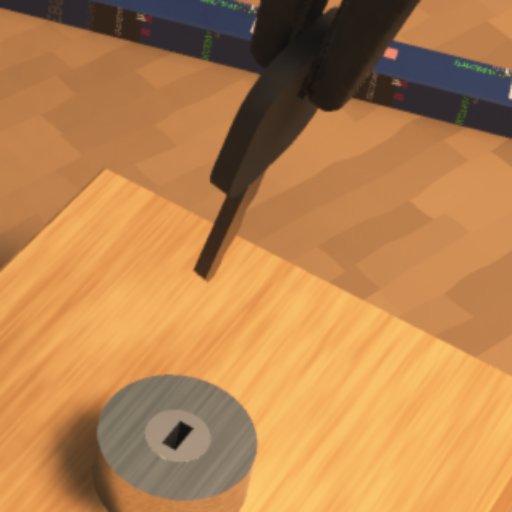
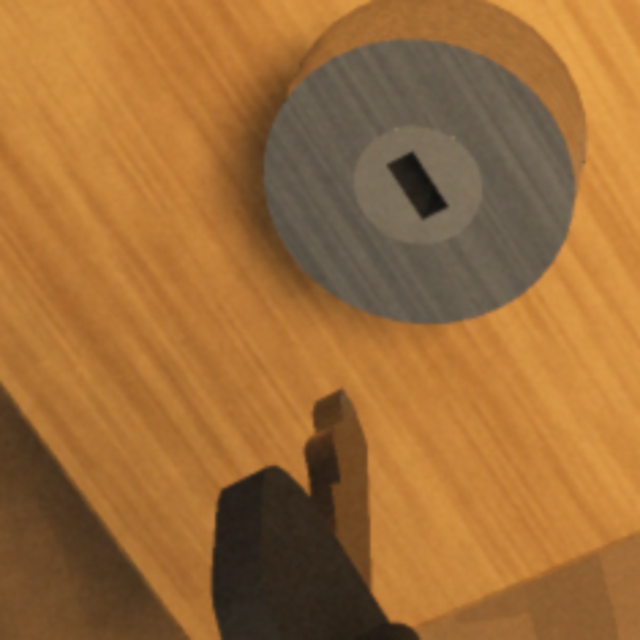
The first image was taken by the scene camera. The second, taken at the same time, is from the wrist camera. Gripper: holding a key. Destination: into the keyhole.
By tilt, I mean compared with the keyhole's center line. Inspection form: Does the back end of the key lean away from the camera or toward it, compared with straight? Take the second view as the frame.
The back end leans 7° toward the camera.

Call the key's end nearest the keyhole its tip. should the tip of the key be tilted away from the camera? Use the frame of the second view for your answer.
no

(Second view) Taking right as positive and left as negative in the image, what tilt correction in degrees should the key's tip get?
8°

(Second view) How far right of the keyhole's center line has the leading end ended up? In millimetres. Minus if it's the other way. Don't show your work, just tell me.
-0.8

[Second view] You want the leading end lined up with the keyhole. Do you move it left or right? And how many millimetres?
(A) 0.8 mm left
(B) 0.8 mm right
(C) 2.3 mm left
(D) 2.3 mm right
B

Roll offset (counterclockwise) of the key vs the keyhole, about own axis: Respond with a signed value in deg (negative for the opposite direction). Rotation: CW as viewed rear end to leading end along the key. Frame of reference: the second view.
-3

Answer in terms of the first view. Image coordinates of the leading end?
[204, 275]

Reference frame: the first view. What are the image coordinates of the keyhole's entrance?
[177, 435]

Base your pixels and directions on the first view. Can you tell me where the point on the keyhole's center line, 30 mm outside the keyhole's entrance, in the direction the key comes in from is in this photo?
[198, 323]

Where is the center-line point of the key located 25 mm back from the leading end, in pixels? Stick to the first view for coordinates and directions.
[249, 178]

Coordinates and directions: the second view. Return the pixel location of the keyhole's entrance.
[417, 185]

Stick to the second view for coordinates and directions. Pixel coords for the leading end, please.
[334, 403]

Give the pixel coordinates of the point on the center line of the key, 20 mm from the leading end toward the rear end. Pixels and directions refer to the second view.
[335, 522]

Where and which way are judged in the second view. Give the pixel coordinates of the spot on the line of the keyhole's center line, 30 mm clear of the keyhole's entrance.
[366, 339]

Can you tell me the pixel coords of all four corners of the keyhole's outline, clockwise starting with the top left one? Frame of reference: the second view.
[386, 164], [413, 150], [449, 206], [422, 220]

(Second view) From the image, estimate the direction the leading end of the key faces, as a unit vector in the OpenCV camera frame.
[0.00, -0.43, 0.90]

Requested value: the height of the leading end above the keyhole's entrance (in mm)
40.9

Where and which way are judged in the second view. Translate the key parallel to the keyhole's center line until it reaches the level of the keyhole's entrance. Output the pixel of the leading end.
[409, 185]

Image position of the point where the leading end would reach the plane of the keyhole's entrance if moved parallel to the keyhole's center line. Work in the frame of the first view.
[175, 432]

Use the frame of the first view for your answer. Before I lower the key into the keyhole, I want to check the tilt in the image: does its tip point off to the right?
No
